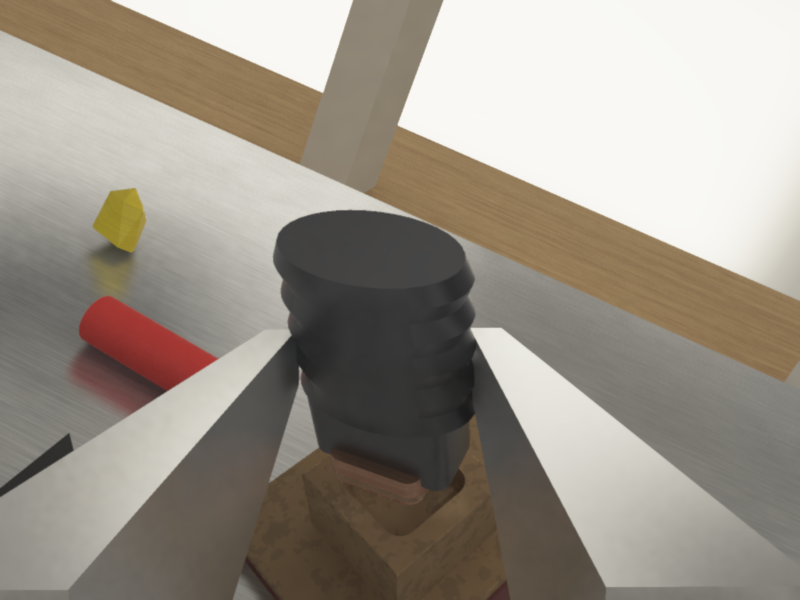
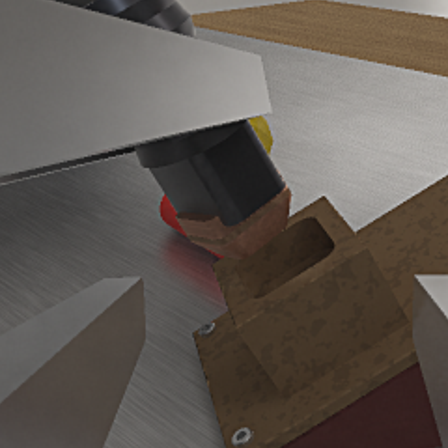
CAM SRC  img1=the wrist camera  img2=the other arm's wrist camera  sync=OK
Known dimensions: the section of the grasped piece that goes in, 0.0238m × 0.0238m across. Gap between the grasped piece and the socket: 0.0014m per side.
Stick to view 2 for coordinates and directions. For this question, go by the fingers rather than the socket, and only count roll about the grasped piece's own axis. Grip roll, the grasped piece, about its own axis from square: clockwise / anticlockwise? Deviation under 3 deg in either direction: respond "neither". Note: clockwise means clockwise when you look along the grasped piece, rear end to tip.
Clockwise
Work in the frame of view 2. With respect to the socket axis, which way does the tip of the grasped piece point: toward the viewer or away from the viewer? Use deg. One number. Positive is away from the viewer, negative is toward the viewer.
-6.9
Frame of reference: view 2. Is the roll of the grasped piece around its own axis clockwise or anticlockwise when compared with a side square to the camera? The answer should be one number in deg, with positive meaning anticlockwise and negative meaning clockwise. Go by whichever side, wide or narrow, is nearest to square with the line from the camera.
+20.6
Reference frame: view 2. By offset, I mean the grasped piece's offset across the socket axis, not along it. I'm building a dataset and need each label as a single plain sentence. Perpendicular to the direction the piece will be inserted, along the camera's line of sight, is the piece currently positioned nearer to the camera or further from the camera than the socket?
It is positioned nearer to the camera.
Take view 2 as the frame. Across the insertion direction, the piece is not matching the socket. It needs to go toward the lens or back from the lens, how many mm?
Back from the lens, 3 mm.
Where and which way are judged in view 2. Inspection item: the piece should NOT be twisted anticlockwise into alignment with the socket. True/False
True
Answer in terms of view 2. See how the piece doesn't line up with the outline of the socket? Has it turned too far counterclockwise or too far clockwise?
counterclockwise
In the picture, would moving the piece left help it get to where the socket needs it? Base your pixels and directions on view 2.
No
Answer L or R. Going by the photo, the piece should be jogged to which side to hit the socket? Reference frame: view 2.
R
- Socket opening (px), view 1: (402,478)
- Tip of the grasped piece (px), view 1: (397,473)
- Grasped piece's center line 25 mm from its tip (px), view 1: (388,406)
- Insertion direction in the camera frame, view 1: [0.01, 0.71, 0.70]
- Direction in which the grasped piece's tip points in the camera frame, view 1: [0.08, 0.78, 0.63]
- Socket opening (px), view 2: (283,256)
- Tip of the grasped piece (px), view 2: (253,239)
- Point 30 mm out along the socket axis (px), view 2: (227,167)
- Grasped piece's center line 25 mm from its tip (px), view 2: (204,159)
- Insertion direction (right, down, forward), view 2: [0.46, 0.76, 0.46]
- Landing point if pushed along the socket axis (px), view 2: (272,268)
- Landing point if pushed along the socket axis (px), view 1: (397,493)
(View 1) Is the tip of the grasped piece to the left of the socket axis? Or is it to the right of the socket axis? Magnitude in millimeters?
1 mm left
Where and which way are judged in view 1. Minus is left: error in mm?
-1 mm
